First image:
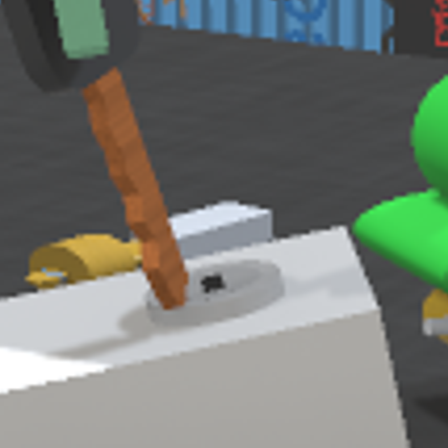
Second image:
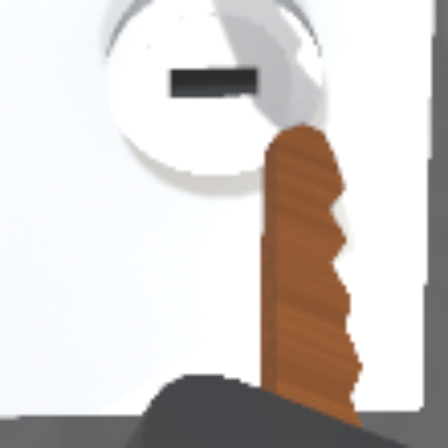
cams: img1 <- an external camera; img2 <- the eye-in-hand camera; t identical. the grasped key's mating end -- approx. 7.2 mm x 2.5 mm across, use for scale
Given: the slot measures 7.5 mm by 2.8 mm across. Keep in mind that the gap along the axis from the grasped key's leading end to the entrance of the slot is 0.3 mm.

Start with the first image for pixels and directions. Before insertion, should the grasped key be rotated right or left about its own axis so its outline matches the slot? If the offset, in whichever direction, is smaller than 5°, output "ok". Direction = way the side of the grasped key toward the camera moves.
Right
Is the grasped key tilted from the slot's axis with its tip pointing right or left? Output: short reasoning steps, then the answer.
Tip at (175, 306)
30 mm back along its center line: (100, 87)
If it were straight, that would be at (122, 83)
The difference has a component of 22.2 px left
At about 7.98 px/mm, that's 22.2 / 7.98 = 2.8 mm
Its back end leans asin(2.8 / 30) = 5° that way, so its tip points right
So: Right
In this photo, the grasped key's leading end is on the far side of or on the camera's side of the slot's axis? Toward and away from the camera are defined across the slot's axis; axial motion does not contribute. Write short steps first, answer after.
The first image: tip at (175, 306), slot at (212, 283)
The second image: tip at (306, 137), slot at (214, 82)
Let g be the gap along the axis, d the offset away from the first image's camera, and s the offset to the right in the first image
s ≈ -5.4 mm
In the first image it looks -1.9 mm out along the axis: 0.96 g + 0.27 d = -1.9
In the second image it looks 7.9 mm across the axis (right is positive): -1.0 d - 0.02 s = 7.9
Solving: g = 0.2 mm, d = -7.8 mm
So: Camera's side
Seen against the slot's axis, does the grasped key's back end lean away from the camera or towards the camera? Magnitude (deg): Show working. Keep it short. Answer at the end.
If it were straight, the grasped key would be seen about 74° from end-on
It's seen about 76° from end-on
Its back end leans 76 - 74 = 2° away from the camera, so its tip points towards the camera
So: 2° away
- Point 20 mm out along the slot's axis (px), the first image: (179, 139)
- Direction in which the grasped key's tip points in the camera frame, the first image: [0.25, 0.90, 0.37]
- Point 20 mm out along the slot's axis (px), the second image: (214, 224)
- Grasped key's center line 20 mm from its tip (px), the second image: (312, 306)
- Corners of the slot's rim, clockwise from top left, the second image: (168, 68), (258, 66), (258, 96), (170, 97)
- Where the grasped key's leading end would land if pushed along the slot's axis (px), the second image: (306, 135)
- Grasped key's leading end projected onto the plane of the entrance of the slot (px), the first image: (175, 308)
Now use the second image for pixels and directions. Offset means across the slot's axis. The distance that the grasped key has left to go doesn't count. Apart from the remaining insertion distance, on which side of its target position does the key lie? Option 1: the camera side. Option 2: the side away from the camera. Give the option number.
2
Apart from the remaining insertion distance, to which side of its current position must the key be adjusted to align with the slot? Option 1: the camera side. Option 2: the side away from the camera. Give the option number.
1
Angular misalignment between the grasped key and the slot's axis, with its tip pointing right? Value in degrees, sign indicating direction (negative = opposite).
2
